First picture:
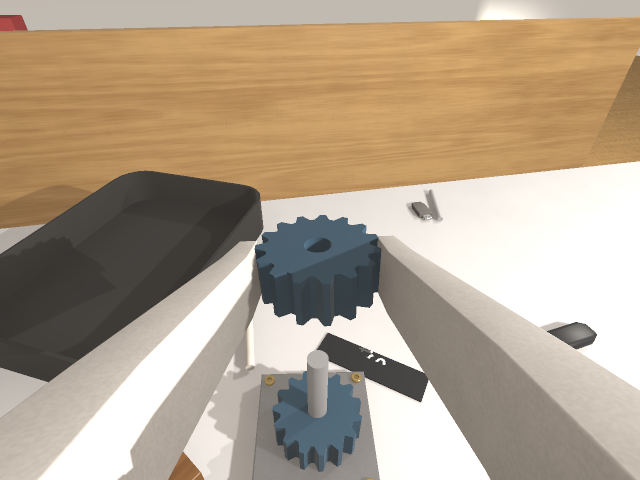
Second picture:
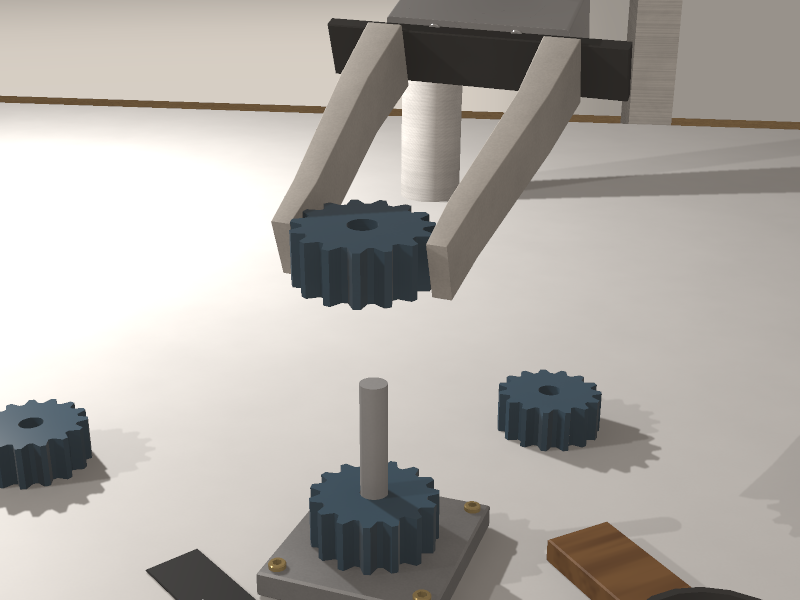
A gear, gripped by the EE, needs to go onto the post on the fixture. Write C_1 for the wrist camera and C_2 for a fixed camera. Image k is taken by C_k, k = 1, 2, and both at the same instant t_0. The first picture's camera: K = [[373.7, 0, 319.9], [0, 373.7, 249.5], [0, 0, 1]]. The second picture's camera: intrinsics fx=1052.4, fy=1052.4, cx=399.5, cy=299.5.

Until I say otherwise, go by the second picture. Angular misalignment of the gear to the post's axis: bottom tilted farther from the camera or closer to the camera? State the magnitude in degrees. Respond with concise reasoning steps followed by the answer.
Bottom at (363, 278)
10 mm back along its center line: (362, 250)
If it were straight, that would be at (362, 249)
The difference has a component of 0.8 px closer to the camera
At about 0.94 px/mm, that's 0.8 / 0.94 = 0.9 mm
Its back end leans asin(0.9 / 10) = 5° that way, so its bottom points farther from the camera
So: Farther, 5°

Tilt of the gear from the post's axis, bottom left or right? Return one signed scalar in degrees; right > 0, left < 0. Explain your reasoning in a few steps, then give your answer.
Bottom at (363, 278)
10 mm back along its center line: (362, 250)
If it were straight, that would be at (362, 249)
The difference has a component of 0.0 px left
At about 3.08 px/mm, that's 0.0 / 3.08 = 0.0 mm
Its back end leans asin(0.0 / 10) = 0° that way
So: 0

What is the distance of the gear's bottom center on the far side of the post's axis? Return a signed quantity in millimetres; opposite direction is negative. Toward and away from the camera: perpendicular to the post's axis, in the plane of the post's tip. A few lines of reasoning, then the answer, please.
The second picture: bottom at (363, 278), post at (373, 383)
The first picture: bottom at (319, 284), post at (317, 359)
Let g be the gap along the axis, d the offset away from the second picture's camera, and s the offset to the right in the second picture
s ≈ -3.1 mm
In the second picture it looks 34.3 mm out along the axis: 0.91 g + 0.42 d = 34.3
In the first picture it looks 29.0 mm out along the axis: 0.58 g - 0.74 d - 0.33 s = 29.0
Solving: g = 40.5 mm, d = -6.1 mm
So: -6.1

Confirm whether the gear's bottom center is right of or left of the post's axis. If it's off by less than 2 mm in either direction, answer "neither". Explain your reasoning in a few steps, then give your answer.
Bottom at (363, 278), post at (373, 383)
Gap along the axis ≈ 40.7 mm
Pushed straight on, it lands at (364, 390)
Its miss has a component of 9.1 px left
Scale that way ≈ 2.9 px/mm
Offset = 9.1 / 2.9 = 3.1 mm
So: Left
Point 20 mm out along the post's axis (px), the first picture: (317, 330)
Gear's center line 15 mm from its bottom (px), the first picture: (318, 253)
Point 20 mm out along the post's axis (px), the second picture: (373, 329)
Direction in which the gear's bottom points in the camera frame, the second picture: [-0.01, 0.90, 0.43]
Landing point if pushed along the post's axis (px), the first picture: (318, 347)

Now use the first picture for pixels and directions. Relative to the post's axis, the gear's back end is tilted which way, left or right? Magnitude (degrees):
Left, 2°
